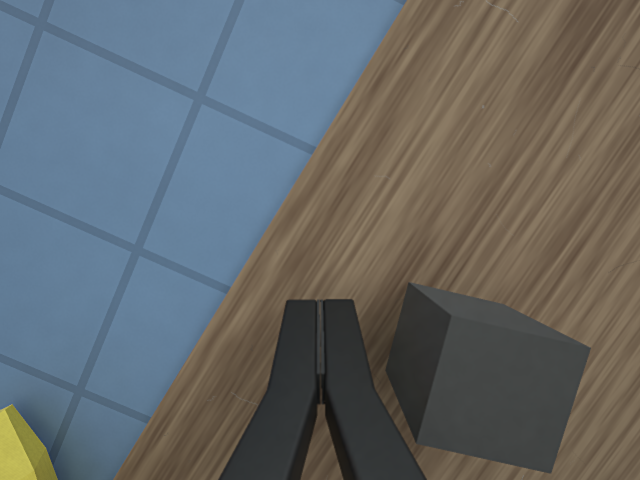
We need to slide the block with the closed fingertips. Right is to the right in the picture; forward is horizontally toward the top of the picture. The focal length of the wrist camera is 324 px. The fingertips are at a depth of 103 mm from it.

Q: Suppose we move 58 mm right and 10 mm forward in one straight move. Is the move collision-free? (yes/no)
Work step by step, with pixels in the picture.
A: Path of the gripper's tip: (320, 314) to (504, 283)
Height above the table: 7 mm to 7 mm
After 9 mm, a finger hits the block at (420, 429).
Answer: no
